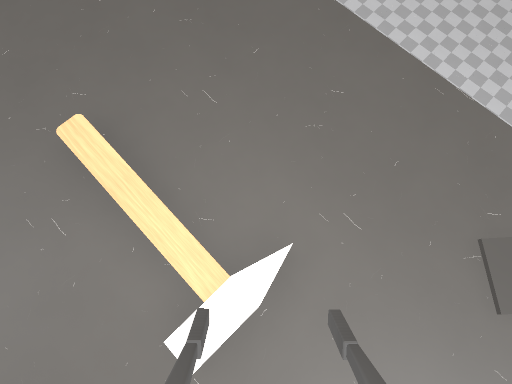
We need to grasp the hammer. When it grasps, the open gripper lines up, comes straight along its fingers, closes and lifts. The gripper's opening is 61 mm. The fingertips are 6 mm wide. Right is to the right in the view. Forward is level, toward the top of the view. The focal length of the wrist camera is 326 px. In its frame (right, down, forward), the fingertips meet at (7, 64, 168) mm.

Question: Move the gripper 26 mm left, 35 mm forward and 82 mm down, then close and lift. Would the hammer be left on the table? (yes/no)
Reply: yes

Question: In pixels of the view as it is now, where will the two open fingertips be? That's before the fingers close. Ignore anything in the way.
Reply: (190, 261) and (268, 262)

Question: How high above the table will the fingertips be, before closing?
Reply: 27 mm

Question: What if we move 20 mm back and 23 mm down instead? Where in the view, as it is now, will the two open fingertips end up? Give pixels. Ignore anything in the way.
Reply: (212, 351) and (320, 352)

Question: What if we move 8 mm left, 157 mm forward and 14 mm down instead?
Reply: (209, 73) and (297, 74)

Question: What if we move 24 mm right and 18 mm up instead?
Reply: (256, 318) and (387, 320)

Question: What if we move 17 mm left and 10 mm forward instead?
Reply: (178, 296) and (295, 297)

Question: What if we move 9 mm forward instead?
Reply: (210, 298) and (326, 299)

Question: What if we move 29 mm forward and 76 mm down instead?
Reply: (222, 267) and (302, 268)

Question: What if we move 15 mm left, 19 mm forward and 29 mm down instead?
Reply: (191, 279) and (290, 281)

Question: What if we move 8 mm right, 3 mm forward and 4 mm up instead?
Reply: (224, 310) and (344, 311)
